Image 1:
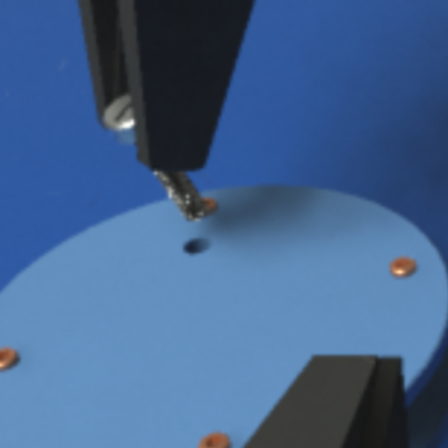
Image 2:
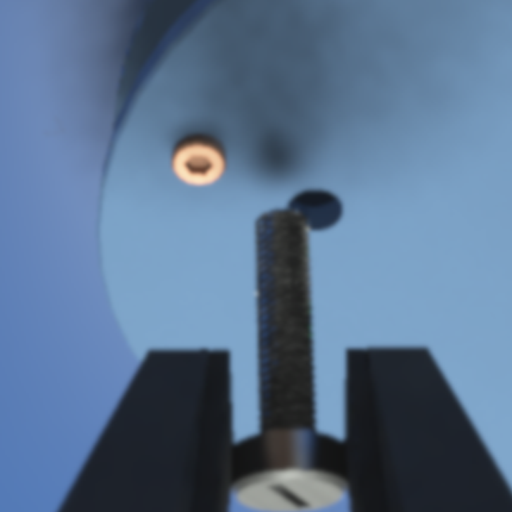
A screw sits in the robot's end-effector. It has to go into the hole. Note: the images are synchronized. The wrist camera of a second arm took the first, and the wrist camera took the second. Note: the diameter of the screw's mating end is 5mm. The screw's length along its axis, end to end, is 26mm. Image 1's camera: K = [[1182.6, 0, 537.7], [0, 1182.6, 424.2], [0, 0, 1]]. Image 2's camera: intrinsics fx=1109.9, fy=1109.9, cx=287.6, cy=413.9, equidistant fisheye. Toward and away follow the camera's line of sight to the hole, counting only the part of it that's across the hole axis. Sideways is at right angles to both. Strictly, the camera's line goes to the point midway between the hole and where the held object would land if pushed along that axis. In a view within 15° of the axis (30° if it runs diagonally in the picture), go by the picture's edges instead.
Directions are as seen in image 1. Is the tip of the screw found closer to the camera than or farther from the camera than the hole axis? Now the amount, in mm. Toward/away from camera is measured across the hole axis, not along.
Farther, 3.8 mm
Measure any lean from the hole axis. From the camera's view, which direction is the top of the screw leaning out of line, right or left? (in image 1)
Left
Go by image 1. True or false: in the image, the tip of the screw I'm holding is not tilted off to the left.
True
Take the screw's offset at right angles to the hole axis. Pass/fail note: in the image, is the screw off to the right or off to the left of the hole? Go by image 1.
Off to the right
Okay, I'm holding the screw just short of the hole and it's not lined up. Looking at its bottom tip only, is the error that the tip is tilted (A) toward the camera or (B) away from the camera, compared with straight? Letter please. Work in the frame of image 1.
B
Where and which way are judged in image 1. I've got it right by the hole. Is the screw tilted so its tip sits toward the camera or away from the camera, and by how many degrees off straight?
Tip away from the camera, 6°
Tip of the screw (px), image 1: (197, 212)
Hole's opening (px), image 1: (197, 245)
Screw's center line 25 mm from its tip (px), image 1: (128, 112)
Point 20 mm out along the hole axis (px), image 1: (168, 154)
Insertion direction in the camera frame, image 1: [0.06, 0.73, 0.69]
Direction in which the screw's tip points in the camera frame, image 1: [0.26, 0.57, 0.78]
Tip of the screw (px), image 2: (281, 222)
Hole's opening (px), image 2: (314, 210)
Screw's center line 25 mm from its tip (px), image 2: (289, 486)
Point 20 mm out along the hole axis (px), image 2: (320, 372)
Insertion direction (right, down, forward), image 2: [-0.01, -0.79, 0.61]
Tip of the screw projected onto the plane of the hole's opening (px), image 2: (281, 188)
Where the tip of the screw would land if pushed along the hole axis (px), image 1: (203, 233)
